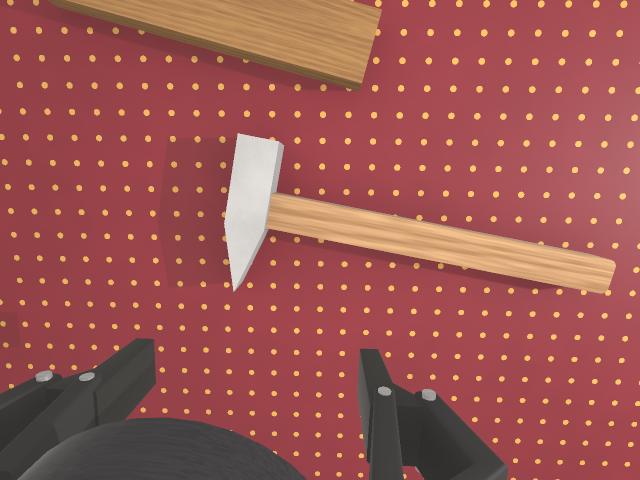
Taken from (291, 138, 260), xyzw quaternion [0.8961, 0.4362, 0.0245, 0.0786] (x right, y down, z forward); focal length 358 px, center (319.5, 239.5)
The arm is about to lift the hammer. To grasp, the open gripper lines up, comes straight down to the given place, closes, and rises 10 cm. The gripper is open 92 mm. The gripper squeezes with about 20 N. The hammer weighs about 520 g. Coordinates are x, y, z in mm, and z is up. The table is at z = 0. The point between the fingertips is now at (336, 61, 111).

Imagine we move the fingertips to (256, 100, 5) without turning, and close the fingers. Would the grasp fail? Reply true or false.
false

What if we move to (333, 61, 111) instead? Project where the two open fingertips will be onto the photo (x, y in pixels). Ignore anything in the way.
(150, 356) and (353, 366)

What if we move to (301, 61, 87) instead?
(130, 286) and (311, 294)

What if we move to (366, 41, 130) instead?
(146, 465) and (368, 477)

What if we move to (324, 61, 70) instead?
(174, 310) and (339, 317)

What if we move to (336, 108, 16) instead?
(268, 256) and (401, 262)

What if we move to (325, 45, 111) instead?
(112, 363) and (314, 373)

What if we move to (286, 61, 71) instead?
(128, 257) and (295, 264)

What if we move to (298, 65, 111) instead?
(102, 292) and (310, 301)
